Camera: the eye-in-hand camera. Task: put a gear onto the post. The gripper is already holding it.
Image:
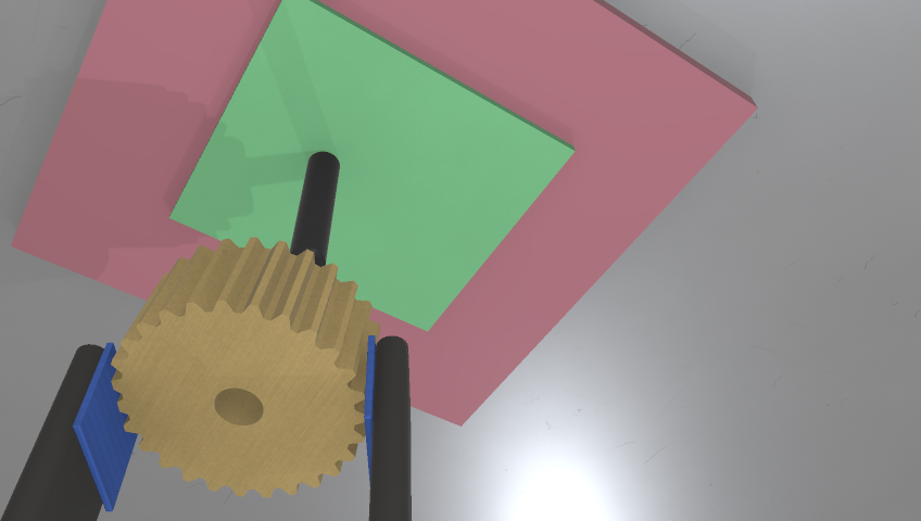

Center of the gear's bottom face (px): x=267, y=337
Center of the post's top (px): x=306, y=264
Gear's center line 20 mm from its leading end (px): x=241, y=400
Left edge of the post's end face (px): x=291, y=261
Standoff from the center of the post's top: 26.5 mm
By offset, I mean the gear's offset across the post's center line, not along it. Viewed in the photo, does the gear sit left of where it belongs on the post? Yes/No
Yes
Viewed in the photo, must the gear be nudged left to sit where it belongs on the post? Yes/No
No
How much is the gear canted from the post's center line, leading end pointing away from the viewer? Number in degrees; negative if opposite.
5
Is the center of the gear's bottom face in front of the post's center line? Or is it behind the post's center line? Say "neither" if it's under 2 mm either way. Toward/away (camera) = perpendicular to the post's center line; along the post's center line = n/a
neither
